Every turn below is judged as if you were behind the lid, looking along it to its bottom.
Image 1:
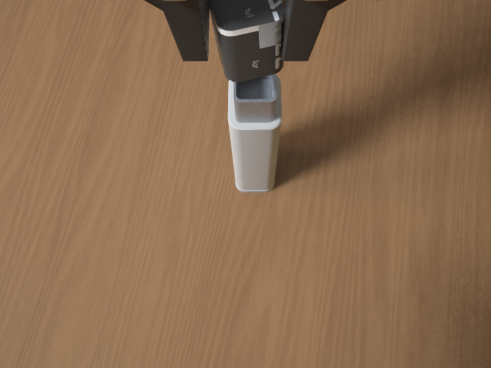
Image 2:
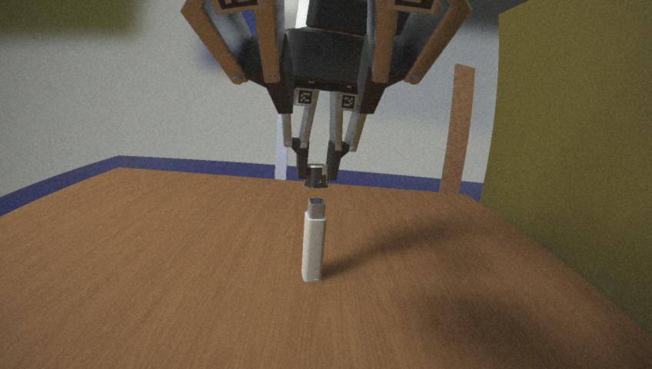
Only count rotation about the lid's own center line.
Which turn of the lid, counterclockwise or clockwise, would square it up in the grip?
Clockwise
